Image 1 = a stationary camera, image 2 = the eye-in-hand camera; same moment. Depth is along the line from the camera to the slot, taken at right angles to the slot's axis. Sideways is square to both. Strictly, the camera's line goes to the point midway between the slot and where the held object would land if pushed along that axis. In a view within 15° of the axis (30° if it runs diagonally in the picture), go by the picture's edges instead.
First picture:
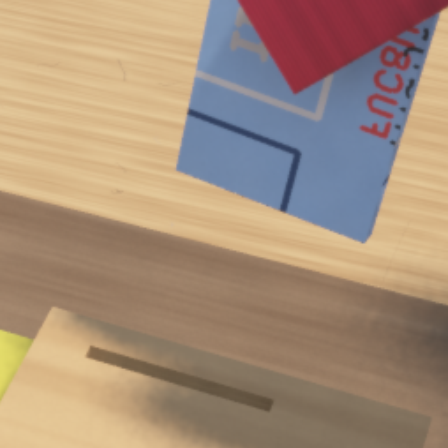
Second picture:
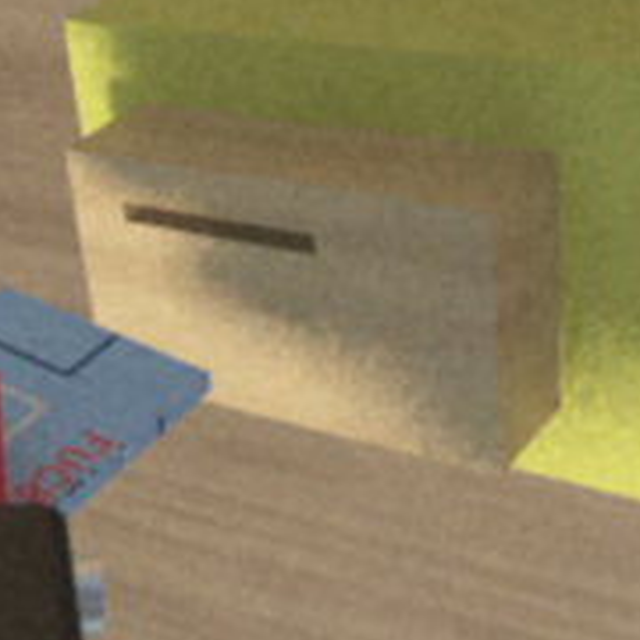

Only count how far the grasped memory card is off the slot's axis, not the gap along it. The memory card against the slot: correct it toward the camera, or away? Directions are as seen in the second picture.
away
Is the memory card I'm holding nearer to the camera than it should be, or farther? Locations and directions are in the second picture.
It's nearer than it should be.
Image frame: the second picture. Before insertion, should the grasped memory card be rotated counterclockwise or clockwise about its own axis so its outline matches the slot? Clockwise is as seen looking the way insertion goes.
Counterclockwise
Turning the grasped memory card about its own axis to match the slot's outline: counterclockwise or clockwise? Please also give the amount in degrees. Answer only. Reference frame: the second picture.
10° counterclockwise
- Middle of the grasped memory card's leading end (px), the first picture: [271, 203]
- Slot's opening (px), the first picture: [178, 378]
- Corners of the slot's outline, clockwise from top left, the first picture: [90, 345], [274, 399], [269, 411], [84, 357]
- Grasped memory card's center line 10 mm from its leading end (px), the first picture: [290, 128]
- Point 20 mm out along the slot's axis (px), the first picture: [208, 250]
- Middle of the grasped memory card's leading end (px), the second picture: [104, 334]
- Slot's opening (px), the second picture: [214, 227]
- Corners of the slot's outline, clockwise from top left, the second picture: [121, 201], [314, 234], [316, 256], [124, 221]
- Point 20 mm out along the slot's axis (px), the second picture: [104, 314]
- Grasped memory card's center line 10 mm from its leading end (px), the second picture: [39, 386]
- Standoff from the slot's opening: 26.8 mm
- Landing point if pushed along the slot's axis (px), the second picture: [257, 213]
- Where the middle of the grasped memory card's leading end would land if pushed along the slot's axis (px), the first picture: [226, 378]
